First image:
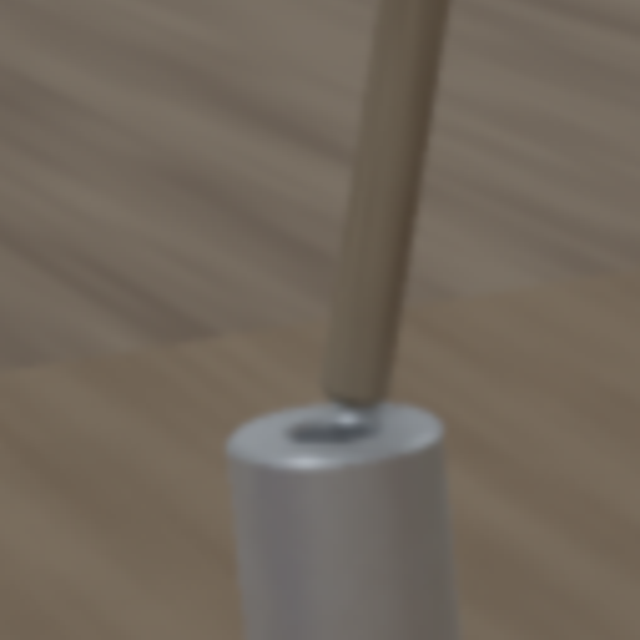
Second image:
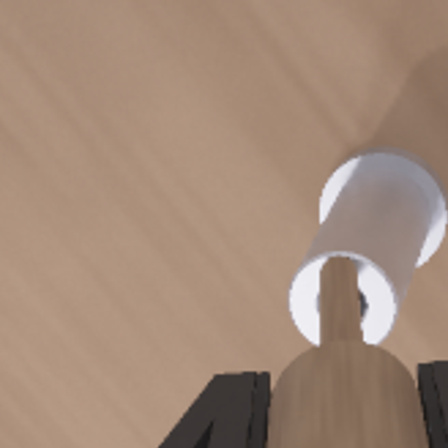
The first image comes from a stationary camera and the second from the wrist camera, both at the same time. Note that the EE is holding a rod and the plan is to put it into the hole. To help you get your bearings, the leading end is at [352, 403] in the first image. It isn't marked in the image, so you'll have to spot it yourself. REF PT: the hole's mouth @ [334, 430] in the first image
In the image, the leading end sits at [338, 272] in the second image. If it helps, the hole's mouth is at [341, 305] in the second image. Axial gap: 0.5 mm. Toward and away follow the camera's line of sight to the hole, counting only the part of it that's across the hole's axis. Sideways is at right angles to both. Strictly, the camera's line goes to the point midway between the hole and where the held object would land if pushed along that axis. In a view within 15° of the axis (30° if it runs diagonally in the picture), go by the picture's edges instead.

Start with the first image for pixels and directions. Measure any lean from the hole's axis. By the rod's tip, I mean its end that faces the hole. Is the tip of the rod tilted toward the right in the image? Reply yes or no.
no
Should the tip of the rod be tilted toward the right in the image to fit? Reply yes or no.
yes
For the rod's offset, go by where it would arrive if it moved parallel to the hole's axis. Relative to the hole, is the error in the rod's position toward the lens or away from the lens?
Away from the lens
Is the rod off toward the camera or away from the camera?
away from the camera
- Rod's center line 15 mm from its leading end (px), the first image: [388, 170]
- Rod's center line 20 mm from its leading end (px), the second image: [341, 329]
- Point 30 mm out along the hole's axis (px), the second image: [284, 431]
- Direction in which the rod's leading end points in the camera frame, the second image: [0.05, -0.45, 0.89]
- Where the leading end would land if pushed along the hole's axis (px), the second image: [339, 270]
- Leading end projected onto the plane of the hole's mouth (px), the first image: [353, 410]
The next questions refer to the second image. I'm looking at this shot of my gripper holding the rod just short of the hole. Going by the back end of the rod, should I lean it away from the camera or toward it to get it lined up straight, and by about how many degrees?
Away from the camera, 11°
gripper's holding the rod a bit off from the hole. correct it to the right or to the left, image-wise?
to the right
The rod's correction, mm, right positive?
2.0 mm
